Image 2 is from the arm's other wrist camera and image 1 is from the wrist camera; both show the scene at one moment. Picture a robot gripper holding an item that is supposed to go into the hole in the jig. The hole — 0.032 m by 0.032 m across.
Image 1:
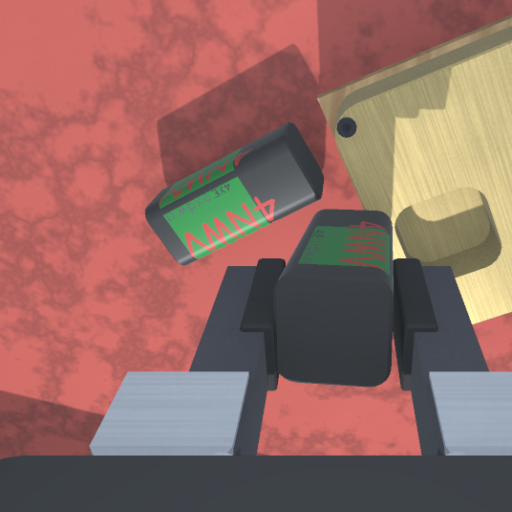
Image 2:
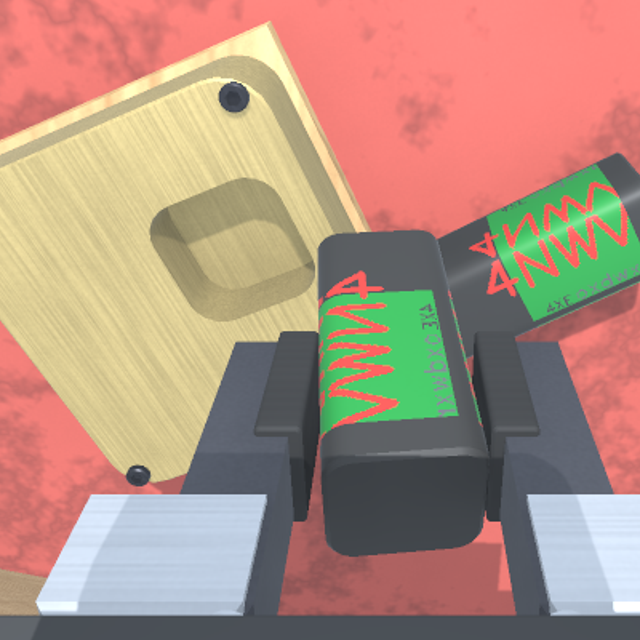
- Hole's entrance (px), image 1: [448, 237]
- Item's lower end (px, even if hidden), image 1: [351, 247]
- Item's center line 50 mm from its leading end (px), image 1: [335, 317]
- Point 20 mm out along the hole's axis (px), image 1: [460, 267]
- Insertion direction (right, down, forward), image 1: [0.01, -0.38, 0.93]
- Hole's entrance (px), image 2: [233, 253]
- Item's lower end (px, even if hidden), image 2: [378, 277]
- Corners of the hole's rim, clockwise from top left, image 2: [135, 219], [264, 166], [327, 285], [206, 330]
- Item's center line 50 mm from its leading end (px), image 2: [401, 468]
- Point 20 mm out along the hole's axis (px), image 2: [215, 298]
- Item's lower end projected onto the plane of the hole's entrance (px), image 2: [378, 256]
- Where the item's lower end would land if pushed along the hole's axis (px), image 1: [351, 234]
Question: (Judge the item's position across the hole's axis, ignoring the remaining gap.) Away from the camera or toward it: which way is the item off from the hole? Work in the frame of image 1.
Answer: toward
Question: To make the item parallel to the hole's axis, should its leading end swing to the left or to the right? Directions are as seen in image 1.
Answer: Left
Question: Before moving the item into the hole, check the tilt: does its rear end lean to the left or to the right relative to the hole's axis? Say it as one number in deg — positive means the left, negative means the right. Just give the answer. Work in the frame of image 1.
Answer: +2
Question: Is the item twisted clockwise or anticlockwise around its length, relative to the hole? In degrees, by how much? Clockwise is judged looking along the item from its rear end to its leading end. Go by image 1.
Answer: Clockwise, 23°
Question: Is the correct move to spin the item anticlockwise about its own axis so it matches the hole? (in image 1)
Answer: Yes
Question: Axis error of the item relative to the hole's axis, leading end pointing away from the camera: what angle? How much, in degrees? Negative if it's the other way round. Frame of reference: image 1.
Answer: +10
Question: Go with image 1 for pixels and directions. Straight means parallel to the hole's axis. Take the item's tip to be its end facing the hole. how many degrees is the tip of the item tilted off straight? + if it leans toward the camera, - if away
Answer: -10°
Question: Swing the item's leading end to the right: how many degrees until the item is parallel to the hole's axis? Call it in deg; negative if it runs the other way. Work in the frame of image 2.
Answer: +7
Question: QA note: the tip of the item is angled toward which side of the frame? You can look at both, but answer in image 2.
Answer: Left
